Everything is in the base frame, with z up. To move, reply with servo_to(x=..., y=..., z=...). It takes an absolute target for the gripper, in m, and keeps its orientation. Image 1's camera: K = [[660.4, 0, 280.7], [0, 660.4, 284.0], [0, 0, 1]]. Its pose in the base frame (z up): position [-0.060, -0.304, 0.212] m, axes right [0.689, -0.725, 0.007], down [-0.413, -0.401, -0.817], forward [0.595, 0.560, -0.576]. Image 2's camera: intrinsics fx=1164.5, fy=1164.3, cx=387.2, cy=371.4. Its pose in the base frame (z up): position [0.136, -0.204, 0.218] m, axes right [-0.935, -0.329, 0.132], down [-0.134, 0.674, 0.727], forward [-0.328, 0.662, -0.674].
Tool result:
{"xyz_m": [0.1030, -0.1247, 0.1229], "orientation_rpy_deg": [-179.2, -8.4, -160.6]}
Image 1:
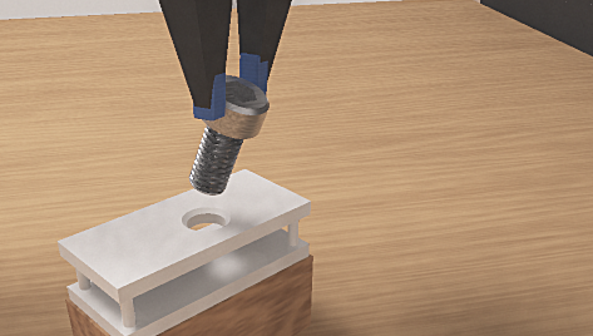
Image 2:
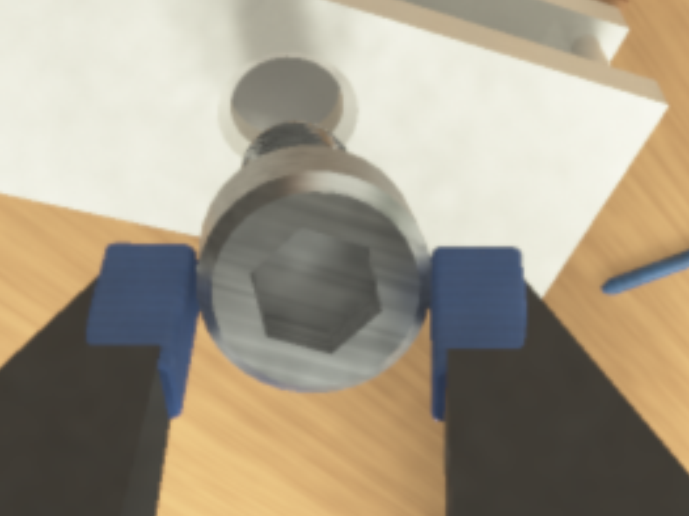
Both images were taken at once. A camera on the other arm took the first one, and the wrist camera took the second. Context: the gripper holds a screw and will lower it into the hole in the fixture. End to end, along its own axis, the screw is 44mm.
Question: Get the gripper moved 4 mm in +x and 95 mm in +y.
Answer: servo_to(x=0.1070, y=-0.0297, z=0.1229)

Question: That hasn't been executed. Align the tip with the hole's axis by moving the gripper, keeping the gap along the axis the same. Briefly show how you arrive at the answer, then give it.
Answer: Now at [0.1030, -0.1247, 0.1229]
Move by [-0.0006, 0.0014, 0.0000]
x: 0.1030 - 0.0006 = 0.1024
y: -0.1247 + 0.0014 = -0.1233
z: 0.1229 + 0.0000 = 0.1229
=> servo_to(x=0.1024, y=-0.1233, z=0.1229)
